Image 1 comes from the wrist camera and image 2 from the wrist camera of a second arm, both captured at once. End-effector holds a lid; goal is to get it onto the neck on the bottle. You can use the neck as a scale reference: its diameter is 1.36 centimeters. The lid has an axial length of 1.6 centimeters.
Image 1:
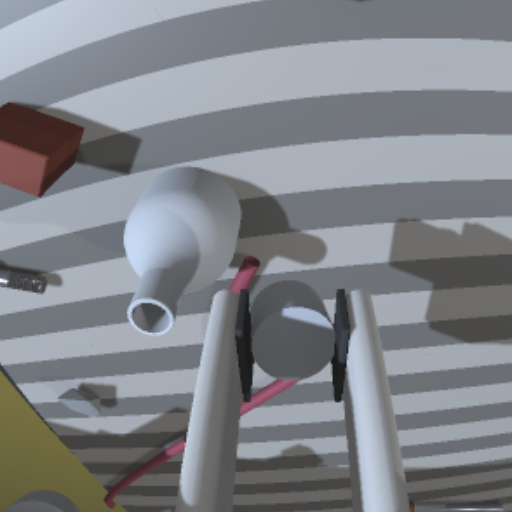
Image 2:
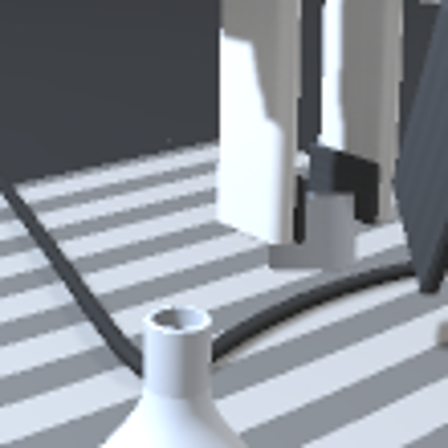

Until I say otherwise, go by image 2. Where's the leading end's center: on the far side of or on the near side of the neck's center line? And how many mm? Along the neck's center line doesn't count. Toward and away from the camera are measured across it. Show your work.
Image 2: leading end at (312, 267), neck at (178, 318)
Image 1: leading end at (287, 314), neck at (150, 318)
Let g be the gap along the axis, d the offset away from image 2's camera, and s the offset to the right in image 2
s ≈ 28.0 mm
In image 2 it looks 11.7 mm out along the axis: 0.92 g + 0.38 d - 0.02 s = 11.7
In image 1 it looks -12.6 mm out along the axis: 0.69 g - 0.71 d + 0.14 s = -12.6
Solving: g = 2.7 mm, d = 25.8 mm
Answer: Far side, 25.8 mm

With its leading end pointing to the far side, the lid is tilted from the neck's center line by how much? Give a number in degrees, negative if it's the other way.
-14

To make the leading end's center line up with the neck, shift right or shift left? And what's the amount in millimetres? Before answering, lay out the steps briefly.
Leading end at (312, 267), neck at (178, 318)
Gap along the axis ≈ 2.6 mm
Pushed straight on, it lands at (311, 278)
Its miss has a component of 131.1 px right
Scale that way ≈ 4.68 px/mm
Offset = 131.1 / 4.68 = 28.0 mm
Answer: Left, 28.0 mm
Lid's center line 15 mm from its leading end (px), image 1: (293, 343)
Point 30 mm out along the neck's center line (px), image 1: (122, 403)
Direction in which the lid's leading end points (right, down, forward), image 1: [-0.11, -0.52, 0.85]
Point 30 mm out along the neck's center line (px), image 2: (181, 176)
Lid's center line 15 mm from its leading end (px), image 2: (310, 199)
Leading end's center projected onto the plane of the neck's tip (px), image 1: (287, 308)

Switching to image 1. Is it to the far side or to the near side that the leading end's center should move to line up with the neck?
Far side
